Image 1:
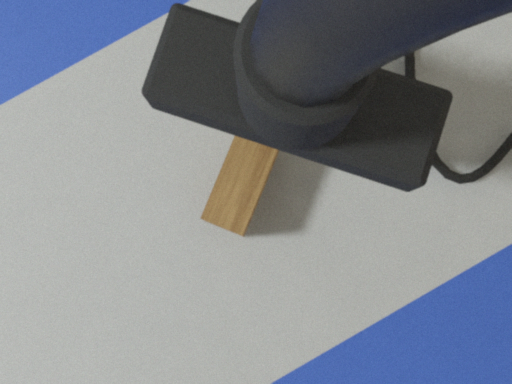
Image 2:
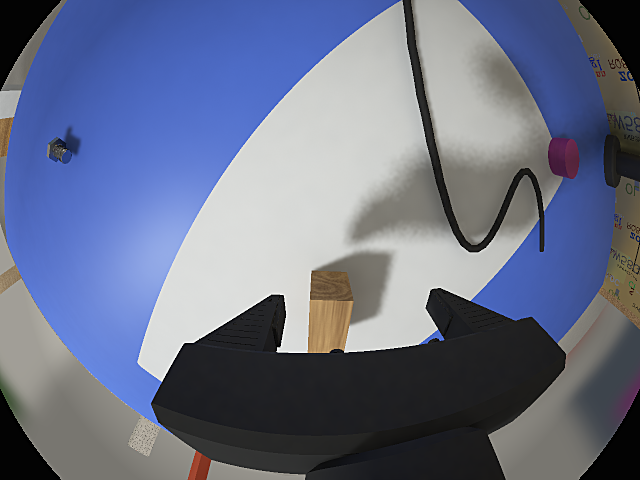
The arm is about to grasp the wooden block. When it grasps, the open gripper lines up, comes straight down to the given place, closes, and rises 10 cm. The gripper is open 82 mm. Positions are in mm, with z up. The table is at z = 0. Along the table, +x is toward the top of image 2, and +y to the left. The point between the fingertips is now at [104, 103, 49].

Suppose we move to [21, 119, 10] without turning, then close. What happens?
The fingers miss it, and close on air.

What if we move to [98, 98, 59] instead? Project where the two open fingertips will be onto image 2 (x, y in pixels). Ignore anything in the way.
[293, 325] and [439, 316]

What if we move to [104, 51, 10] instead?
[366, 269] and [461, 264]

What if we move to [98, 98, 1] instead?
[300, 271] and [406, 268]

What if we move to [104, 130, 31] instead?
[247, 285] and [378, 284]

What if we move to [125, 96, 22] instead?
[299, 250] and [426, 247]

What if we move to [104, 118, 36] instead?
[263, 291] and [398, 288]

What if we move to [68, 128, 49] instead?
[253, 345] and [379, 344]
